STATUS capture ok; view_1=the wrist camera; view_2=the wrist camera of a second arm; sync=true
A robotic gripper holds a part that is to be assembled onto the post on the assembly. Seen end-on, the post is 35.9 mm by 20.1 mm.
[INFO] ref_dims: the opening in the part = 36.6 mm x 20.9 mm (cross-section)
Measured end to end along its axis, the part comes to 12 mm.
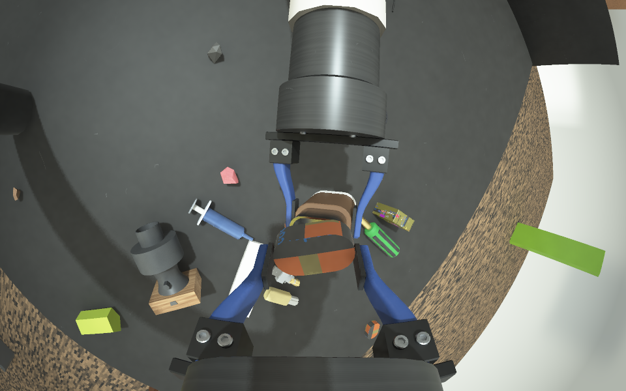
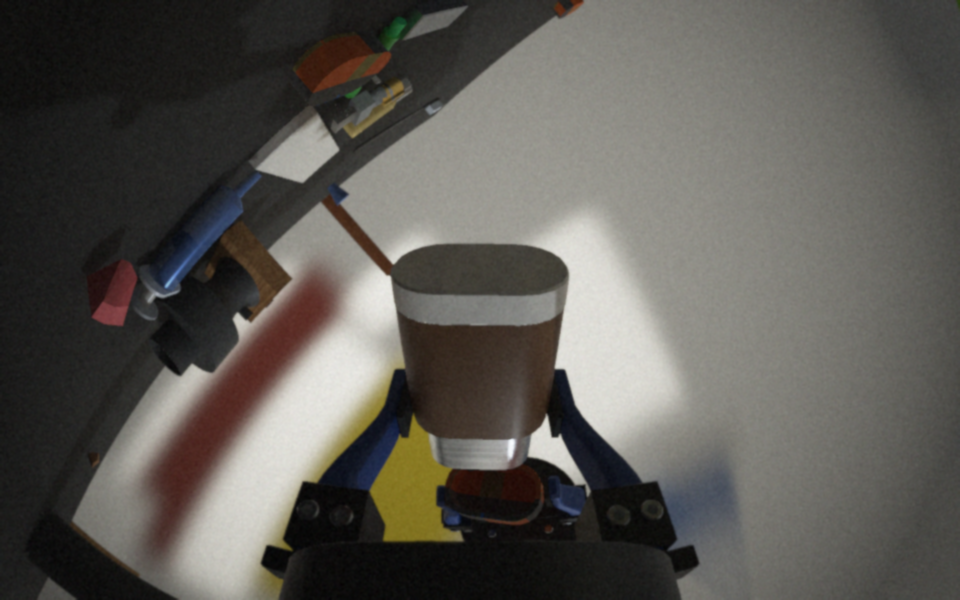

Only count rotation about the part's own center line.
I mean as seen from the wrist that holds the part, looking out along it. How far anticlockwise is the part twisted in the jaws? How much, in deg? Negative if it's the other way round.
12
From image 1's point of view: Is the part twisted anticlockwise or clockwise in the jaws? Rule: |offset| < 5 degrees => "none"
Anticlockwise
